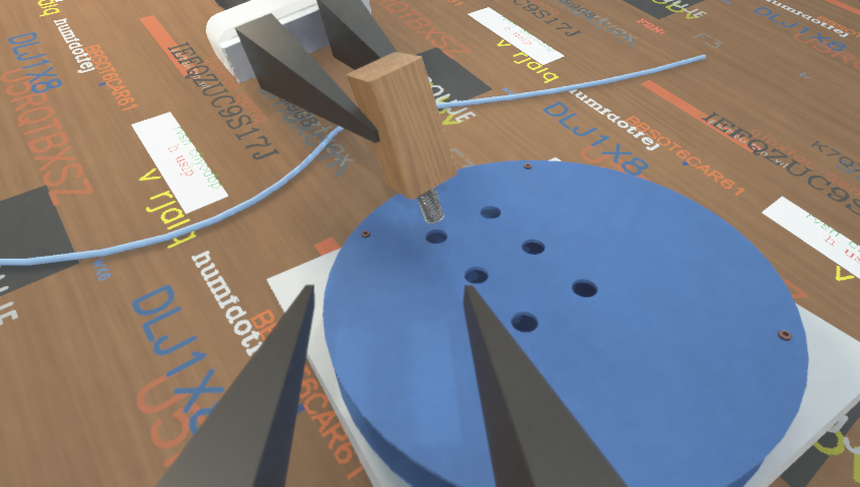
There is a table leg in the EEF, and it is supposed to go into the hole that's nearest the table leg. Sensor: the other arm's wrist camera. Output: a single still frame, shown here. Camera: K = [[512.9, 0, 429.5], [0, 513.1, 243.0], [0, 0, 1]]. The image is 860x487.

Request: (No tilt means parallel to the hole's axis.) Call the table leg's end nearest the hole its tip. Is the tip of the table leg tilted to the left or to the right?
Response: The tip is tilted to the right.
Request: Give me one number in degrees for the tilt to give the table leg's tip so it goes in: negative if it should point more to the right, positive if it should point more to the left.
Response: +13°
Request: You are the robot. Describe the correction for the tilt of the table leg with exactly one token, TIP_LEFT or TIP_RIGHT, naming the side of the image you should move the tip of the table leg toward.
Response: TIP_LEFT
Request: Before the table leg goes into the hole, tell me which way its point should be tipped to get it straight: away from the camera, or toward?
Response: Away
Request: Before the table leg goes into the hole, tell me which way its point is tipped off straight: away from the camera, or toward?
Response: Toward
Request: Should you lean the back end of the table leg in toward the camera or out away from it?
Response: toward
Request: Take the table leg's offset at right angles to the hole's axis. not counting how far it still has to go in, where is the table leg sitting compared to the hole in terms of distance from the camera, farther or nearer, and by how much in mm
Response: farther, 3 mm
